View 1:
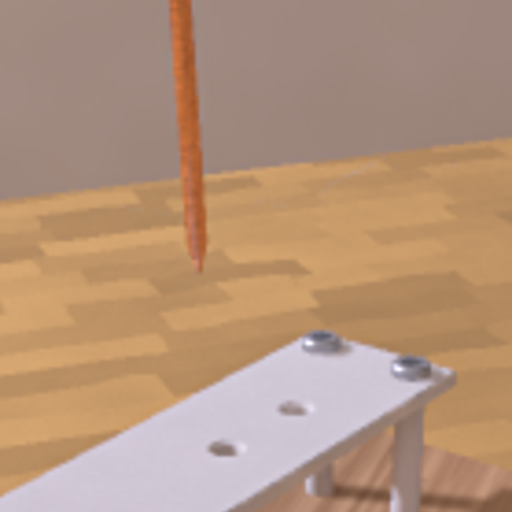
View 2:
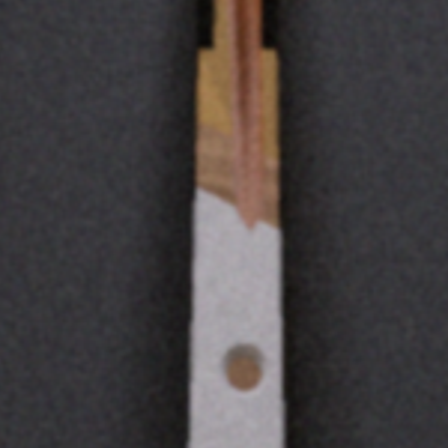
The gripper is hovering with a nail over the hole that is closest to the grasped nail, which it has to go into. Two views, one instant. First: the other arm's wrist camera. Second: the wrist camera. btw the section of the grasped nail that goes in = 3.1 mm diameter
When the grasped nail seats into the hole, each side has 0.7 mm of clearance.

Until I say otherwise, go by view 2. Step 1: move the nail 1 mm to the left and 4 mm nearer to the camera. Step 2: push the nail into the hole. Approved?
Not yet. Swing the nail's rear end 2 degrees nearer to the camera, pivoting on its tip. Then make that move, and slide it straight in.
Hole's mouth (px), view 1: [226, 448]
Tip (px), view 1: [199, 274]
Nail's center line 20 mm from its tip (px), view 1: [189, 137]
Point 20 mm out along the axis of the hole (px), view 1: [224, 324]
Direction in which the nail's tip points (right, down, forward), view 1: [0.07, 0.88, 0.48]
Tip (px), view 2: [251, 229]
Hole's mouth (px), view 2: [244, 369]
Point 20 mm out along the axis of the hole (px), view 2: [245, 295]
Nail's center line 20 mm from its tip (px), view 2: [248, 126]
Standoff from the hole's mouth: 27 mm
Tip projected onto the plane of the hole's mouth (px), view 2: [249, 335]
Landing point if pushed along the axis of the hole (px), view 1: [203, 444]

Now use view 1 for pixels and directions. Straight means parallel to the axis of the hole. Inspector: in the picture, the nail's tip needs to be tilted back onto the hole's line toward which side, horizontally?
Left

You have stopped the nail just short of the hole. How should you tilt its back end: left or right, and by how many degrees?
Right, 2°
